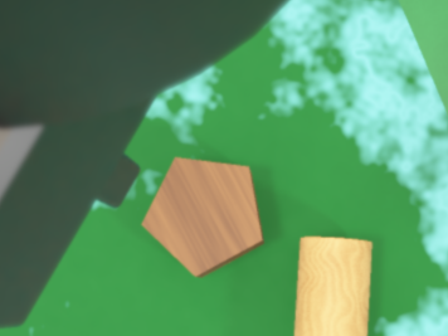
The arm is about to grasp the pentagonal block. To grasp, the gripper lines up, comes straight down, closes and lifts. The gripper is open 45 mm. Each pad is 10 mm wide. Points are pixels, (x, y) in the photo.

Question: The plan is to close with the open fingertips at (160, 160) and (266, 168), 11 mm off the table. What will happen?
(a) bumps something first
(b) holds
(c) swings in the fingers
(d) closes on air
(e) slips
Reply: b
